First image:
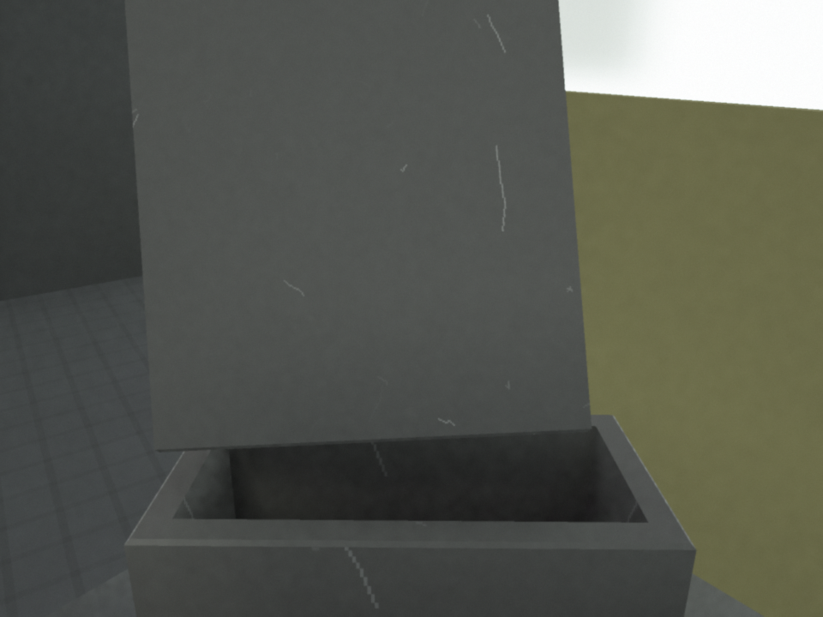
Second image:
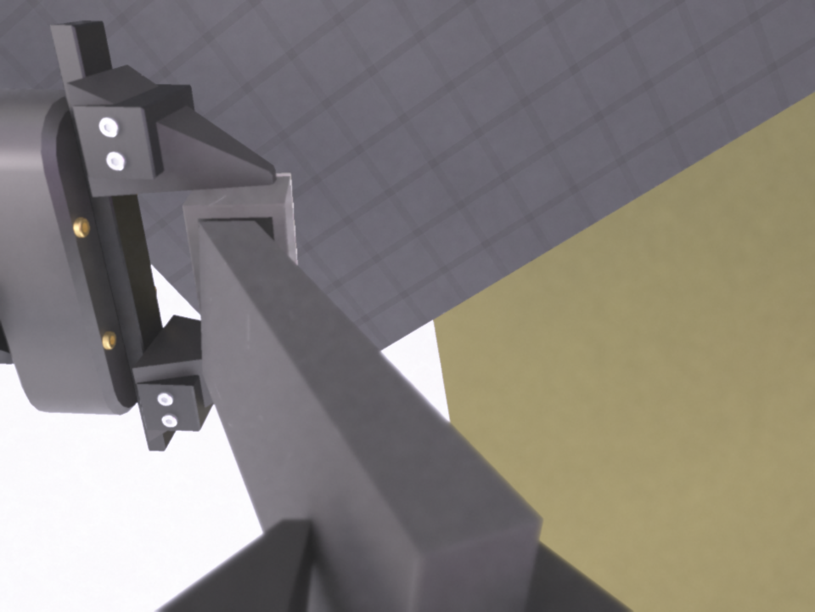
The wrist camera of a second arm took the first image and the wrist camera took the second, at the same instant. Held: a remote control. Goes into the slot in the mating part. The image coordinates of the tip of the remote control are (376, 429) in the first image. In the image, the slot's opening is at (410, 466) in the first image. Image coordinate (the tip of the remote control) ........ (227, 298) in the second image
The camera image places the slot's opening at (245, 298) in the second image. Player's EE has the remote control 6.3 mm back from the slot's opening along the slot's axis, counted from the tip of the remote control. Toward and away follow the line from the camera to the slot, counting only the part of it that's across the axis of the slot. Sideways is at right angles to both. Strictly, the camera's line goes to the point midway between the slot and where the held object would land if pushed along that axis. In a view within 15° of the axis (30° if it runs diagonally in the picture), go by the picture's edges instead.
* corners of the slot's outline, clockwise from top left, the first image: (225, 423), (595, 426), (648, 522), (172, 518)
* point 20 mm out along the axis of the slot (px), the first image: (411, 289)
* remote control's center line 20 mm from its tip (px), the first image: (362, 230)
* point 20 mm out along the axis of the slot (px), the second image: (234, 337)
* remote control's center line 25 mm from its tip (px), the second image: (250, 338)
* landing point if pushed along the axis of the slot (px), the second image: (230, 287)
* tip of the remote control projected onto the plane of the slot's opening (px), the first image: (377, 484)
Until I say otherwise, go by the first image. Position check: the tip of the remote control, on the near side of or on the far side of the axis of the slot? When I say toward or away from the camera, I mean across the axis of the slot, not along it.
near side
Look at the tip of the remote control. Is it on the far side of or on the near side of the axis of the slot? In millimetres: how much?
3 mm to the near side
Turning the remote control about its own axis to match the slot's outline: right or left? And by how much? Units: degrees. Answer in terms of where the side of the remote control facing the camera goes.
7° right
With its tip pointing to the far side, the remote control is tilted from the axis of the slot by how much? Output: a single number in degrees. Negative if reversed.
-20
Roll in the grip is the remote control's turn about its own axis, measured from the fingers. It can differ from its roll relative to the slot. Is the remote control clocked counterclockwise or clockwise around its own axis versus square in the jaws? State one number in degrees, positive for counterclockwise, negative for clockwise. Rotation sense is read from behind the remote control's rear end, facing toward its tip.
-5
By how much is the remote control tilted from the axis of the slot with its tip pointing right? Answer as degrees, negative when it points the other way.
+4
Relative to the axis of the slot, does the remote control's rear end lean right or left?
left
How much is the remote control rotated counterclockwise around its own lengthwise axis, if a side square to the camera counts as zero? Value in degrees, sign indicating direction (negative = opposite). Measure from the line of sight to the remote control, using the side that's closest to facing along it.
-11
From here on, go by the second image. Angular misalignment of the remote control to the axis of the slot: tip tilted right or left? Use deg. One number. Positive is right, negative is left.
-17
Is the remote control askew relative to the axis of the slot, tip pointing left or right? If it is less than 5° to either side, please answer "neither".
left
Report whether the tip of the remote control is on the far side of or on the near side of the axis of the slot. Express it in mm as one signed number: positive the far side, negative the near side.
-2
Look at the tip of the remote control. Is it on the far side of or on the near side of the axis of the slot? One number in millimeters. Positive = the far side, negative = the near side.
-2
